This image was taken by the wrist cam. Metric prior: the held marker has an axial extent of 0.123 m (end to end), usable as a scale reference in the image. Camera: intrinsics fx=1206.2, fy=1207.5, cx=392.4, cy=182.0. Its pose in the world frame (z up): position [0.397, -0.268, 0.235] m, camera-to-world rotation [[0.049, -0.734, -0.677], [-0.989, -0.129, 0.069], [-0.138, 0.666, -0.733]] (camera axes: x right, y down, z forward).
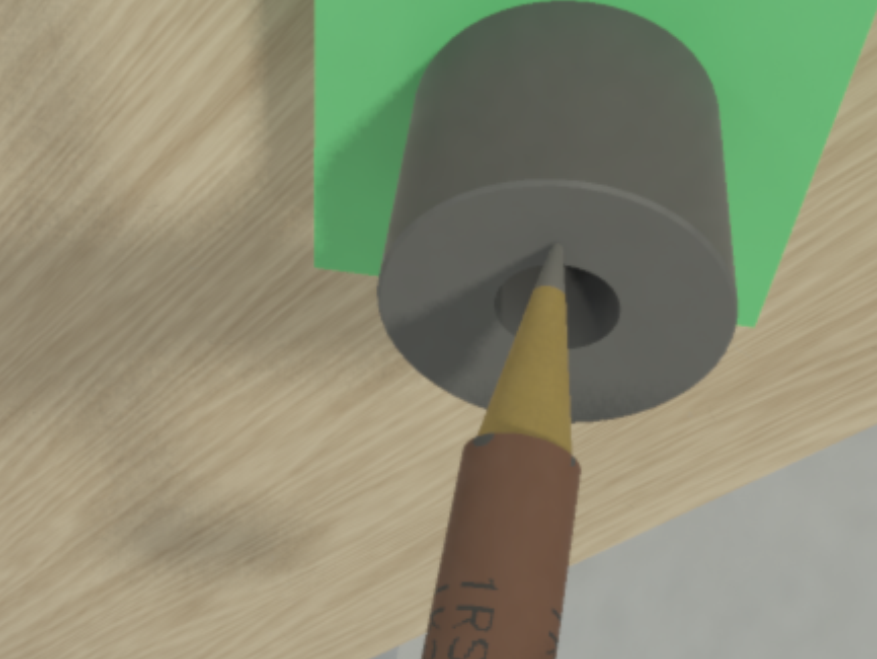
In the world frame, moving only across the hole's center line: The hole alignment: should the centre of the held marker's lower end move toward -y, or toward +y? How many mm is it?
1.9 mm -y
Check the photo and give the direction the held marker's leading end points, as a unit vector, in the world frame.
[0.17, -0.07, -0.98]
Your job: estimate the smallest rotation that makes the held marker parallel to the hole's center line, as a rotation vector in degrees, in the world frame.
[4, 10, 0]
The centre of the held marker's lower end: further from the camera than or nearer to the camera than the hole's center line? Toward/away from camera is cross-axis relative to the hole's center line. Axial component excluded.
Nearer
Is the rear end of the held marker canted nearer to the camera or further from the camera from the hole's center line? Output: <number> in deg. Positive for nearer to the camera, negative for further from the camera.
-9
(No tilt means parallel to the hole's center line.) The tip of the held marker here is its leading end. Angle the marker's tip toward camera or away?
away
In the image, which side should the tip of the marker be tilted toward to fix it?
Left
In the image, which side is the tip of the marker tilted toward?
Right
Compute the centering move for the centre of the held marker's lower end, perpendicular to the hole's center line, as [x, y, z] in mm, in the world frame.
[-13.6, -1.9, 0.0]
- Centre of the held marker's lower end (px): (557, 246)
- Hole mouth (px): (556, 308)
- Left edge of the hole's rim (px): (494, 304)
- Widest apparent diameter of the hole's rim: 126 px
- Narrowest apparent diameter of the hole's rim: 84 px
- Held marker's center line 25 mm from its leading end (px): (532, 396)
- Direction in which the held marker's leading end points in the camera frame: [0.22, -0.77, 0.60]
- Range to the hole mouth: 18.8 cm
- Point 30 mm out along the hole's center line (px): (548, 473)
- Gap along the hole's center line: 0.3 mm
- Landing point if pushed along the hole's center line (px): (557, 244)
